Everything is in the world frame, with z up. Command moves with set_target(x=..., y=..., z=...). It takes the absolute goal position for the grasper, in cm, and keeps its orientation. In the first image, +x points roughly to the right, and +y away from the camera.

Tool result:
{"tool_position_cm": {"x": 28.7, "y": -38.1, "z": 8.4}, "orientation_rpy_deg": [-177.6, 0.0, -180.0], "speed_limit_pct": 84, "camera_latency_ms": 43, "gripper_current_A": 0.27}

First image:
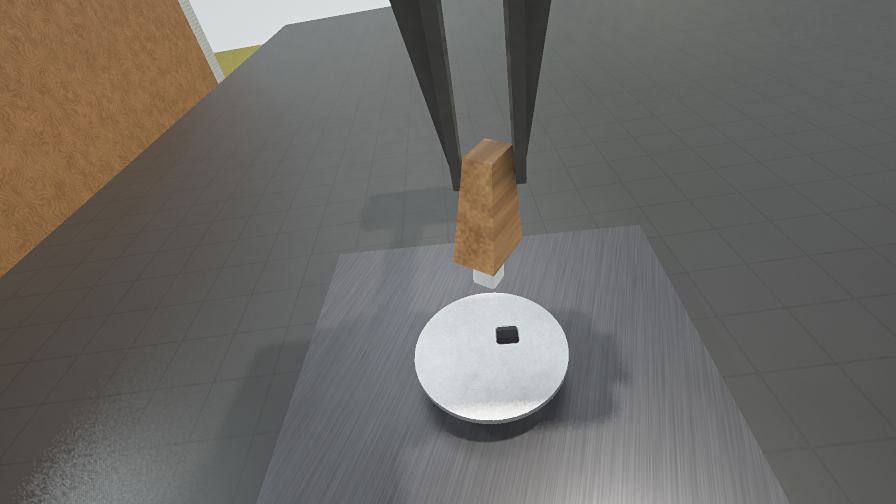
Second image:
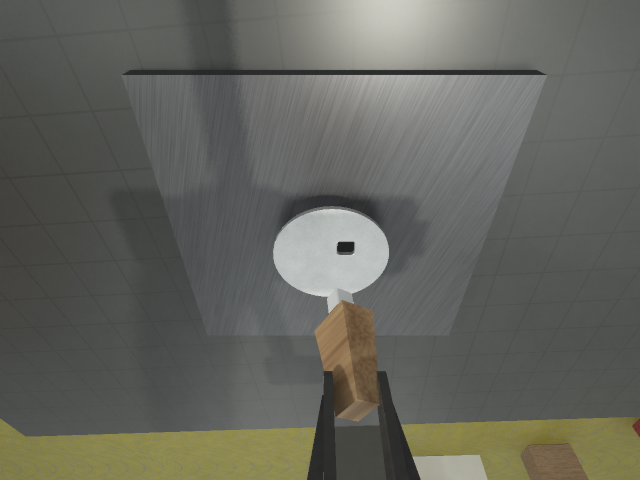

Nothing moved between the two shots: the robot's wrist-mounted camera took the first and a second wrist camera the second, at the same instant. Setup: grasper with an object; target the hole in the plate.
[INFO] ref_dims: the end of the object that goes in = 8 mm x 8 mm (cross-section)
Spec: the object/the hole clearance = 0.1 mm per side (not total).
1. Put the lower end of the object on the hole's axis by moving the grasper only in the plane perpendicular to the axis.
set_target(x=29.1, y=-38.1, z=8.4)
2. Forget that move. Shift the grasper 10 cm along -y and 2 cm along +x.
set_target(x=30.7, y=-48.1, z=8.4)
